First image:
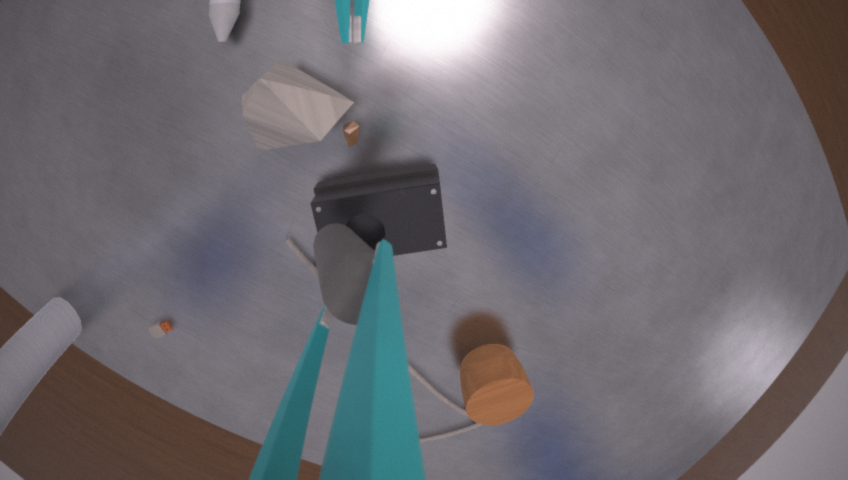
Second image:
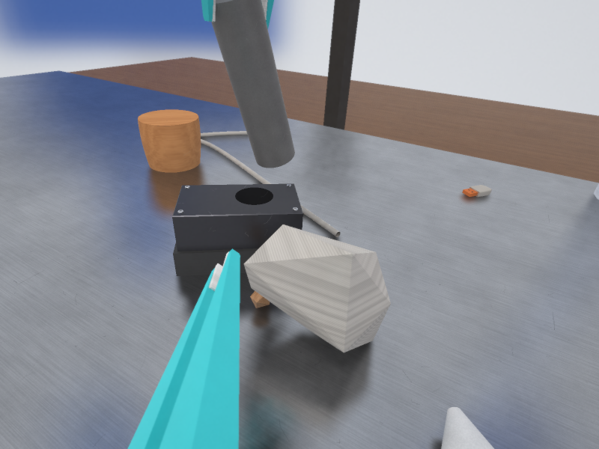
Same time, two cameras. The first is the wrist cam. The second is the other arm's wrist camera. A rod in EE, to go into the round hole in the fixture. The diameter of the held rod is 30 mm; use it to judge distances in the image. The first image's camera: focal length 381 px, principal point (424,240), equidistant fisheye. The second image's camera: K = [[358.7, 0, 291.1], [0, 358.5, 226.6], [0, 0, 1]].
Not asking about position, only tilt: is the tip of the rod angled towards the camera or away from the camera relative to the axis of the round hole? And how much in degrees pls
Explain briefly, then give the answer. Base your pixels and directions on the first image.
Tip at (335,246)
50 mm back along its center line: (343,260)
If it were straight, that would be at (324,283)
The difference has a component of 23.9 px towards the camera
At about 1.63 px/mm, that's 23.9 / 1.63 = 14.7 mm
Its back end leans asin(14.7 / 50) = 17° that way, so its tip points away from the camera
Answer: 17° away

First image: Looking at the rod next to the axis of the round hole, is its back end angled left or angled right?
right

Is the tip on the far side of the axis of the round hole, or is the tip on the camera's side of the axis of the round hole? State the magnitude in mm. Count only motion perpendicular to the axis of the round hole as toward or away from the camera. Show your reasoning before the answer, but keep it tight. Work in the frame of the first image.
The first image: tip at (335,246), round hole at (364,233)
The second image: tip at (275,155), round hole at (254,195)
Let g be the gap along the axis, d the offset away from the first image's camera, and s the offset to the right in the first image
s ≈ -18.0 mm
In the first image it looks 11.3 mm out along the axis: 0.38 g + 0.92 d + 0.08 s = 11.3
In the second image it looks 29.9 mm out along the axis: 0.89 g + 0.43 d + 0.17 s = 29.9
Solving: g = 37.9 mm, d = -1.8 mm
Answer: 1.8 mm to the camera's side
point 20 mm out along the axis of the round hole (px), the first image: (363,243)
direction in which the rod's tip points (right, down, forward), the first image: [-0.31, -0.14, 0.94]
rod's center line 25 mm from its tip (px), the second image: (267,126)
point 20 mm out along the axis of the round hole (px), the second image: (254,173)
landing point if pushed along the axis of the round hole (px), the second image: (274,200)
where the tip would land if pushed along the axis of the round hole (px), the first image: (342,225)

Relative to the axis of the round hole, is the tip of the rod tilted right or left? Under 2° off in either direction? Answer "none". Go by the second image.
right

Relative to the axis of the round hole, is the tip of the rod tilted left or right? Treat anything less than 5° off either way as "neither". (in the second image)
right

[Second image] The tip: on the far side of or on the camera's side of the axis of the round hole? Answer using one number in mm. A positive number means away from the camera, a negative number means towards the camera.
-8.1

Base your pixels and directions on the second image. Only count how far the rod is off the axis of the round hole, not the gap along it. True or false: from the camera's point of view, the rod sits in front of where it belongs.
True
